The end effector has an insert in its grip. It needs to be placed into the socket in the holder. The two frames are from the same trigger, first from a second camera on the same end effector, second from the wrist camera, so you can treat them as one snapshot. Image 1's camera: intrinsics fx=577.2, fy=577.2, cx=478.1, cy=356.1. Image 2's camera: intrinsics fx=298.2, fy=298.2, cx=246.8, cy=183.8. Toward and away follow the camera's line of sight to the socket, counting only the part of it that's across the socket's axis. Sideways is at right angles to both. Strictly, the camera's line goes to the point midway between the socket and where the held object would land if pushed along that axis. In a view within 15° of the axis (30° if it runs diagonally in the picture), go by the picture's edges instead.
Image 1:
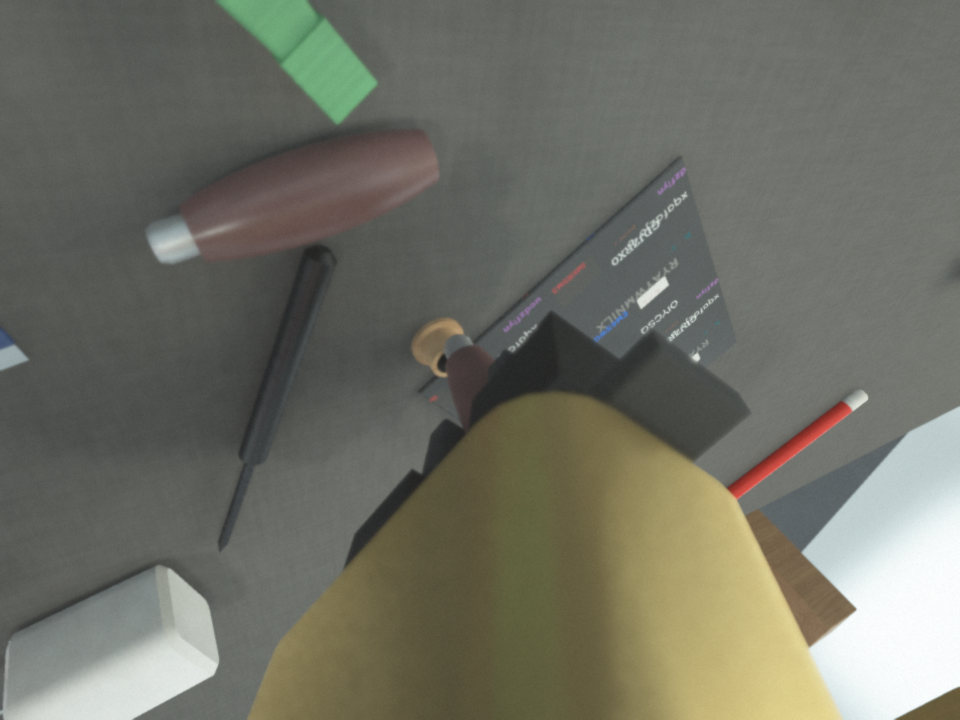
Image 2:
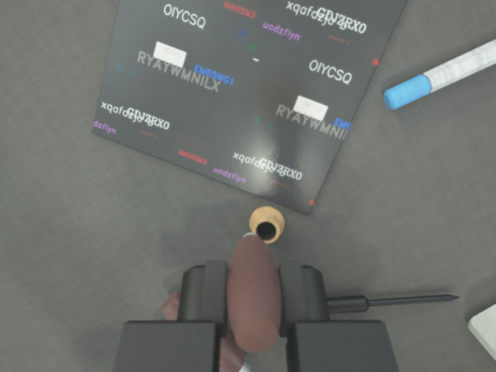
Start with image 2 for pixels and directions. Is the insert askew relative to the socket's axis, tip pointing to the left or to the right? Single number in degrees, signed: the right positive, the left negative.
-6.4

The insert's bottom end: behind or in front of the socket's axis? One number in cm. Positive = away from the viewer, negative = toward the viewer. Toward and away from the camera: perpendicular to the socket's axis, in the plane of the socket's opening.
0.41

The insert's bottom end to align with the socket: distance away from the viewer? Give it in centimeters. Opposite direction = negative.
-0.41
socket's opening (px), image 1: (451, 360)
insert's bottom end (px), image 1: (455, 342)
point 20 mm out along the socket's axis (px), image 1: (487, 411)
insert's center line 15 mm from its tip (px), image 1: (478, 384)
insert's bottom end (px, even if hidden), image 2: (250, 239)
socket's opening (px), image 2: (266, 231)
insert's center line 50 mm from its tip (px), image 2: (256, 330)
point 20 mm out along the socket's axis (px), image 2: (263, 255)
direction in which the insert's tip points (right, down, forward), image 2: [-0.01, -0.27, 0.96]
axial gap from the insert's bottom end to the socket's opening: 0.09 cm
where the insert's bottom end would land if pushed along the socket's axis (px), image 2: (251, 238)
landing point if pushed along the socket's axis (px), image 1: (453, 340)

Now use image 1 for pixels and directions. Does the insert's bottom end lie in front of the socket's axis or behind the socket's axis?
in front
